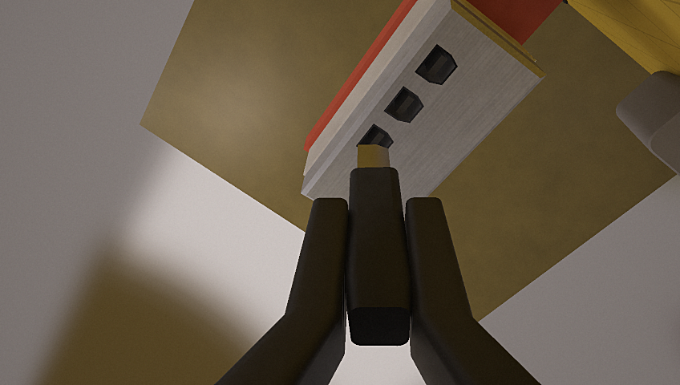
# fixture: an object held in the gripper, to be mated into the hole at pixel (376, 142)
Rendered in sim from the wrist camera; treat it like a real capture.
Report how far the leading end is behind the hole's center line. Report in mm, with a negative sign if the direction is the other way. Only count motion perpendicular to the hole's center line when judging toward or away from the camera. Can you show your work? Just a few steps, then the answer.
Leading end at (373, 158), hole at (376, 142)
Gap along the axis ≈ 34.3 mm
Pushed straight in, it lands at (372, 102)
Its miss has a component of 39.8 px toward the viewer
Scale that way ≈ 2.89 px/mm
Offset = 39.8 / 2.89 = 13.8 mm
Final answer: -13.8
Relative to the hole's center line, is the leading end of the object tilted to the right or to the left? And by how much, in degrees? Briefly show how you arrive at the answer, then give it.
Leading end at (373, 158)
50 mm back along its center line: (379, 326)
If it were straight, that would be at (373, 325)
The difference has a component of 6.0 px to the right
At about 6.7 px/mm, that's 6.0 / 6.7 = 0.9 mm
Its back end leans asin(0.9 / 50) = 1° that way, so its leading end points to the left
Final answer: left, 1 degree
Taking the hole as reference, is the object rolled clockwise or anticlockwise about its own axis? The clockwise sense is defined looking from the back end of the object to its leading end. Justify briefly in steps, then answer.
Across its leading end, its midline runs from (358, 158) to (388, 158)
Matched to the hole, that would run from (360, 151) to (385, 166)
So it's rolled about 37° anticlockwise
Final answer: anticlockwise
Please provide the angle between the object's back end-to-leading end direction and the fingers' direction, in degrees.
9 degrees
